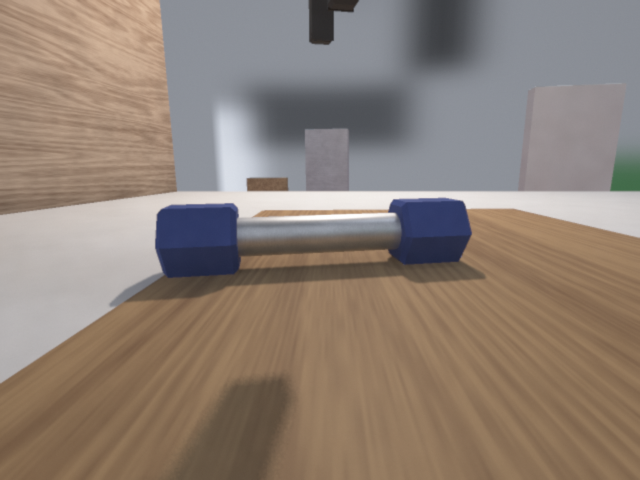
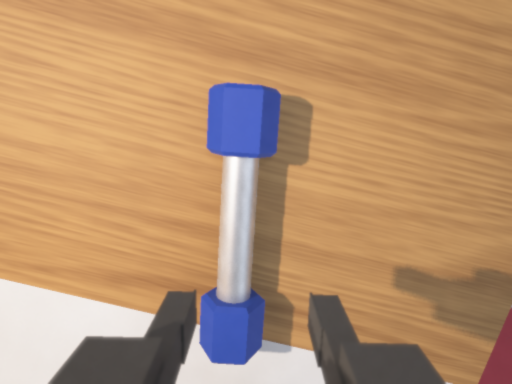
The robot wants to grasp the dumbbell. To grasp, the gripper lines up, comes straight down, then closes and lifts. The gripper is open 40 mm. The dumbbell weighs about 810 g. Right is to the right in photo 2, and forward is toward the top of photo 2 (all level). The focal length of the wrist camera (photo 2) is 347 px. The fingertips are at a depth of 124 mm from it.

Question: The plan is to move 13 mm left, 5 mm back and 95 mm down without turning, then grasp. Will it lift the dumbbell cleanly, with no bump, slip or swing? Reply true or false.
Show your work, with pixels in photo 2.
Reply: Open fingertips: [201, 236] and [265, 238]
Their height above the table: 40 mm
Way in: clear.
Between the pads: nothing. They close 8 mm short of it.
Answer: false

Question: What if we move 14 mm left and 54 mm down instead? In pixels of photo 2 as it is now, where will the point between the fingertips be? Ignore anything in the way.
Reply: [225, 253]

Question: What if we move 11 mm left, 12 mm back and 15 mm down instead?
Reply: [226, 315]
